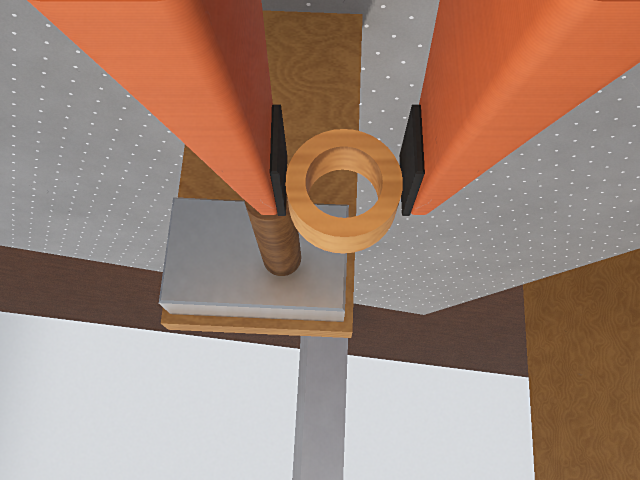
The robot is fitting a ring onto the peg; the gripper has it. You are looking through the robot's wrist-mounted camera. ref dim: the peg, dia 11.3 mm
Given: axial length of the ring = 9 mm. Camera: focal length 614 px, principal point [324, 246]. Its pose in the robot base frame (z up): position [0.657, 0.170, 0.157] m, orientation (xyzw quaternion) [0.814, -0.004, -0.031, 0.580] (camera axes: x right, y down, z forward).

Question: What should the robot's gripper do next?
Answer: Move the ring 14.6 mm left and 13.2 mm away from the camera. Then push it straight on.
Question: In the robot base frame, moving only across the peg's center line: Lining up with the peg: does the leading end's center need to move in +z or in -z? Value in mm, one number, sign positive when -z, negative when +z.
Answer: 11.1
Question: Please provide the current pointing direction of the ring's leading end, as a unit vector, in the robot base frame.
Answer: [-0.04, -1.00, -0.02]
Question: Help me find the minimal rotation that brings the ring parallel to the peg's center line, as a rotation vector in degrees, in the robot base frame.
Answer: [-1, 0, 0]
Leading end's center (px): [342, 202]
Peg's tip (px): [268, 194]
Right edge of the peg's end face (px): [288, 193]
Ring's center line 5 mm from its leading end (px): [343, 191]
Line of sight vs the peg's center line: 24°
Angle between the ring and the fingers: 1°
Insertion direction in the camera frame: [0.00, 0.32, 0.95]
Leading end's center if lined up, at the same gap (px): [257, 143]
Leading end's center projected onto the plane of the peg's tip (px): [339, 244]
